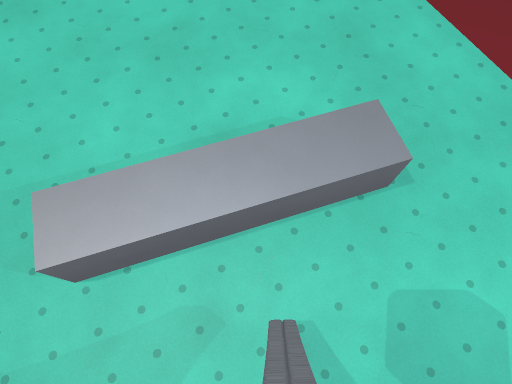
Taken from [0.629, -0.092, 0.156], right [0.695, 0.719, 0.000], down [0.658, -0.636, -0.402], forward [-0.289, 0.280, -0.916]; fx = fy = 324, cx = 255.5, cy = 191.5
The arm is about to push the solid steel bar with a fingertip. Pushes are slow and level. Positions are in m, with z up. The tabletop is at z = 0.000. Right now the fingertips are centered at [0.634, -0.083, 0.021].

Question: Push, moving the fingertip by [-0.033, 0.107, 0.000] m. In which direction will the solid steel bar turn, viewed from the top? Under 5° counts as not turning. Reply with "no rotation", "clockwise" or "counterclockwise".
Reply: counterclockwise

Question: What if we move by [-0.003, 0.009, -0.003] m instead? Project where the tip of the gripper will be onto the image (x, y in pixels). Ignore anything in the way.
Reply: [292, 304]
